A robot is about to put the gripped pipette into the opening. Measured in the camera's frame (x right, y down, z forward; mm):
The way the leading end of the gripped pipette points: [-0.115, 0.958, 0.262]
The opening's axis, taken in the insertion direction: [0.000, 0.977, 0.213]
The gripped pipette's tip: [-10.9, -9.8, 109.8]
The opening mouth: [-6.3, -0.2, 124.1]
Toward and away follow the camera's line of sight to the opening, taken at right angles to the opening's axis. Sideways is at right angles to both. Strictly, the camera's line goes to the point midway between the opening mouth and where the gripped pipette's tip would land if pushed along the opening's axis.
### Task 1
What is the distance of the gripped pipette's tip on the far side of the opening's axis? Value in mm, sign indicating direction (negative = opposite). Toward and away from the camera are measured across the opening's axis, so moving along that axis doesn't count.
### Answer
-11.5
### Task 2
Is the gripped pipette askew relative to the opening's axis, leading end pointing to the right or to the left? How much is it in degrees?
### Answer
left, 6°
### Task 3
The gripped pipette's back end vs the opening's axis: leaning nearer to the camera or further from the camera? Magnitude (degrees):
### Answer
nearer, 3°
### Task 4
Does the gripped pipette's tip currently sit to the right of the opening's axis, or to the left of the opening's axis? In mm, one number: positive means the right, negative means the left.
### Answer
-5.5
